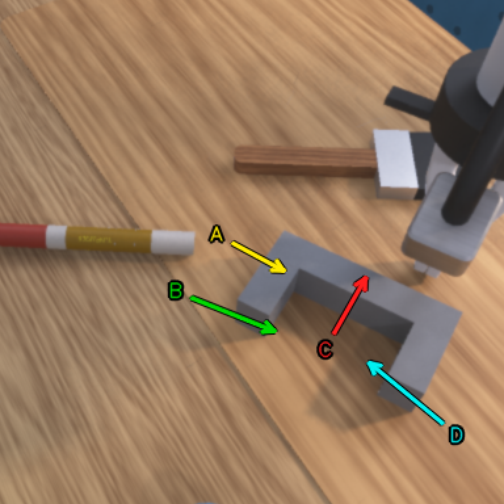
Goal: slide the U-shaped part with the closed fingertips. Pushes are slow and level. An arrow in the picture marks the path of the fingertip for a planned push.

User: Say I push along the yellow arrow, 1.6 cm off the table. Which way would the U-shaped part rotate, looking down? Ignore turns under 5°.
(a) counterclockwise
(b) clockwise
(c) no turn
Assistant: c
